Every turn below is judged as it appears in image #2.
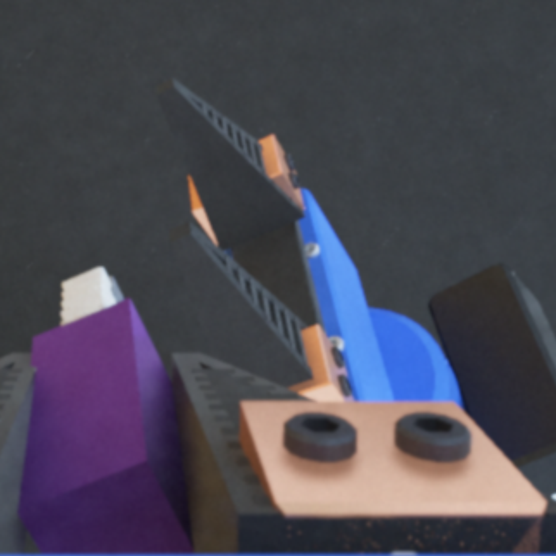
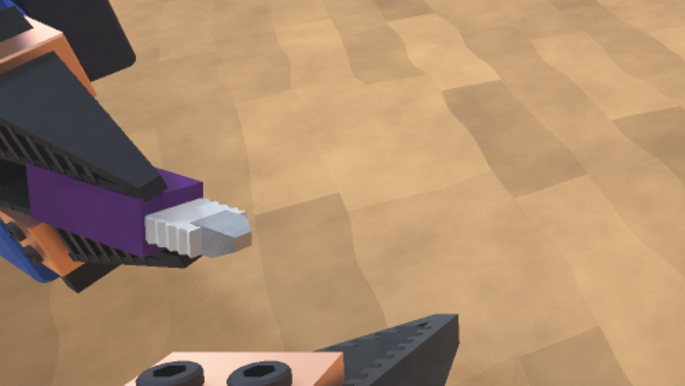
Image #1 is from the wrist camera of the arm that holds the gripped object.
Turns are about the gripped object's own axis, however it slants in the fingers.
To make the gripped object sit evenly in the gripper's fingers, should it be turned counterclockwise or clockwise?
Counterclockwise
